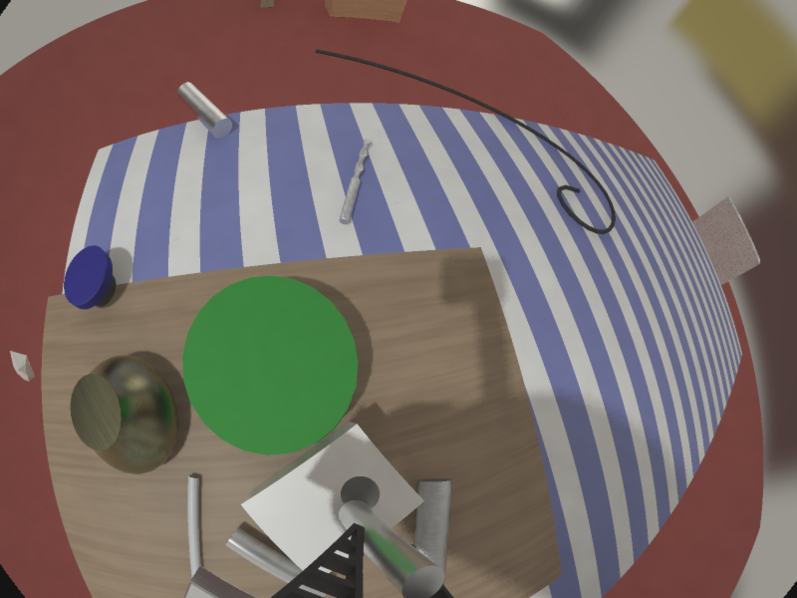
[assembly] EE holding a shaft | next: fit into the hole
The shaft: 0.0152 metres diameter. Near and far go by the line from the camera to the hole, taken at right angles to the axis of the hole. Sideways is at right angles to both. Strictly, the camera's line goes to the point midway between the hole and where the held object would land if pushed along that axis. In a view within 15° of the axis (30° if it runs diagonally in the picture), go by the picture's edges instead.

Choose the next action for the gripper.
Tilt the shaft's rear end 9° to the left and 11° nearer to the camera, pivoting on its leading end. Shift the shaft 7.0 mm to the right and 7.2 mm nearer to the camera. Then guide it straight in.
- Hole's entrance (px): (360, 494)
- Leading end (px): (354, 513)
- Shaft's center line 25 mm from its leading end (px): (375, 536)
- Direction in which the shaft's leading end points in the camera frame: [-0.47, 0.25, 0.85]
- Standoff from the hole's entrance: 3.5 mm
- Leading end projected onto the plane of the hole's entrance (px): (353, 511)
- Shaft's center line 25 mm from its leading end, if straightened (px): (362, 532)
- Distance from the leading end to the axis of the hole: 10.0 mm
